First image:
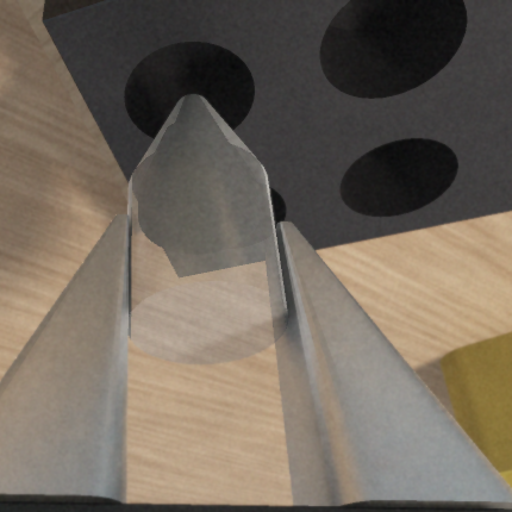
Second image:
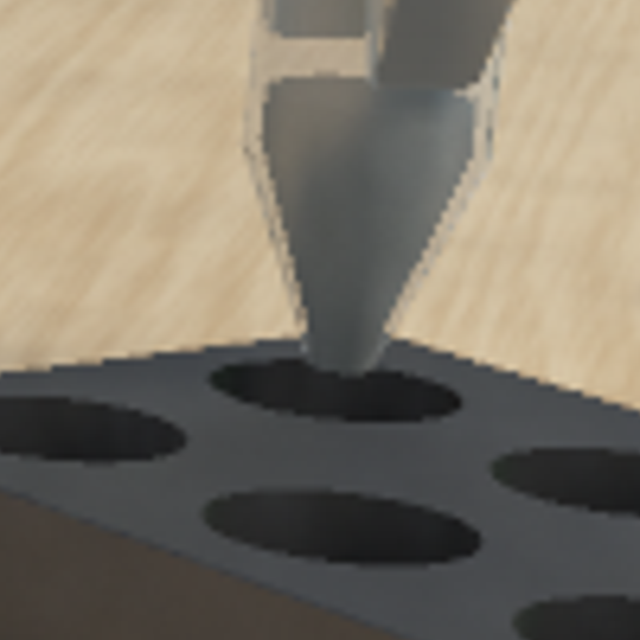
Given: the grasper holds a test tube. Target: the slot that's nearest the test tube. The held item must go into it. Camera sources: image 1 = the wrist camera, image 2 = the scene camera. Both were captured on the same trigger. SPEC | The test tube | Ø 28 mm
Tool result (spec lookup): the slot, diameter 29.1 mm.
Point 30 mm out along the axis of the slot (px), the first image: (195, 198)
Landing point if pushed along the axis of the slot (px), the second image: (337, 391)
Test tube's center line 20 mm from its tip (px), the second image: (359, 197)
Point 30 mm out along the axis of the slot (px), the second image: (364, 136)
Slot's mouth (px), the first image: (189, 97)
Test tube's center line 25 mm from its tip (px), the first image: (197, 191)
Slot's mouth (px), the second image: (335, 390)
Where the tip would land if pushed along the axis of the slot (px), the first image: (191, 97)
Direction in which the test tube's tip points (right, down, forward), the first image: [-0.01, -0.83, 0.56]
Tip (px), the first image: (192, 106)
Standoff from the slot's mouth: 3 mm
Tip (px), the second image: (340, 366)
